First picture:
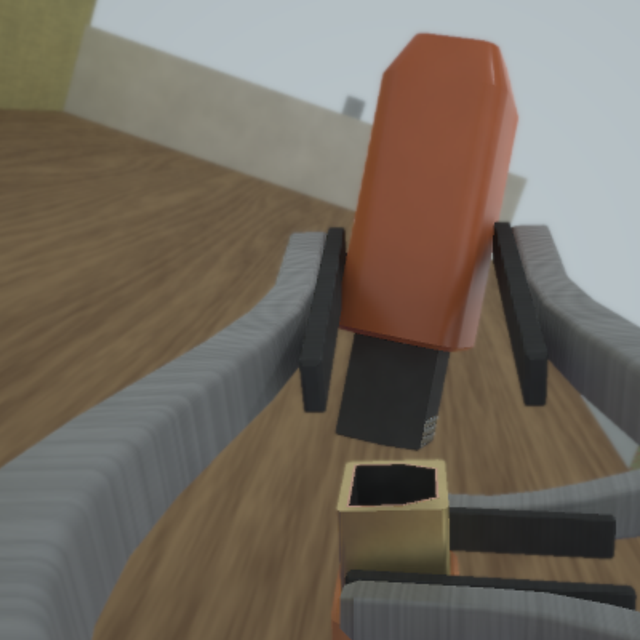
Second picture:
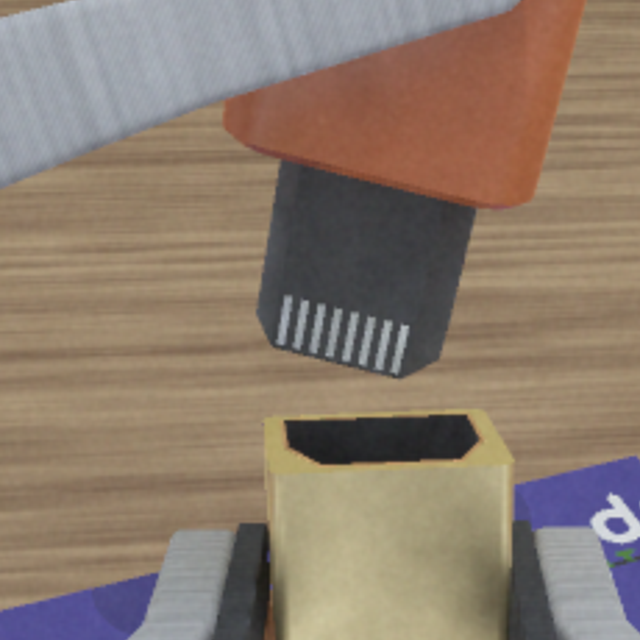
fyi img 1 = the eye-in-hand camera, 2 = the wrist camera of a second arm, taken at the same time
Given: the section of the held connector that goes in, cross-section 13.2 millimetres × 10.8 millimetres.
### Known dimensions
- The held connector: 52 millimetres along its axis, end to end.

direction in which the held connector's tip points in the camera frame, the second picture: [-0.19, 0.78, 0.60]
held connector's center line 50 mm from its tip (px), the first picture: x=459, y=68
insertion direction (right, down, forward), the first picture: [0.03, 0.98, 0.20]
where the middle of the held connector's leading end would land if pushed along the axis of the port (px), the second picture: x=351, y=438
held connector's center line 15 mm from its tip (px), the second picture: x=392, y=120
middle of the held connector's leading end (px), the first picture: x=387, y=437
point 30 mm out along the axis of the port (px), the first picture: x=386, y=268
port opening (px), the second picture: x=383, y=439

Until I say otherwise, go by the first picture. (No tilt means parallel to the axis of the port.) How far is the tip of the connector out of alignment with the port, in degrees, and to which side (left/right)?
13 degrees, left
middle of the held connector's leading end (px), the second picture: x=349, y=334

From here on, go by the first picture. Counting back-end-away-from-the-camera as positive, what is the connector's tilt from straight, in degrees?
10 degrees

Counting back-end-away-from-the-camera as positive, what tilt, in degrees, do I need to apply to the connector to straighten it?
-10 degrees
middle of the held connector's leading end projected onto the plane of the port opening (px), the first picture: x=389, y=490

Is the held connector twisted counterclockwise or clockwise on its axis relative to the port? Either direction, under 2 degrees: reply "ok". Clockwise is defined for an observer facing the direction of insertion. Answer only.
clockwise

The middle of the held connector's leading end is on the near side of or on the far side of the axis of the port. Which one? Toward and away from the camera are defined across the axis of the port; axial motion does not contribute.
near side

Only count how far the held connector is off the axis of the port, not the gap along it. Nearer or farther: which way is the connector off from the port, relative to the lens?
Nearer

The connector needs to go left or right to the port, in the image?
Right

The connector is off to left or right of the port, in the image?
Left
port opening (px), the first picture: x=394, y=483

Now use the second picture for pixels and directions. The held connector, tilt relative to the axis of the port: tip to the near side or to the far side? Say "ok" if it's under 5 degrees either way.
far side
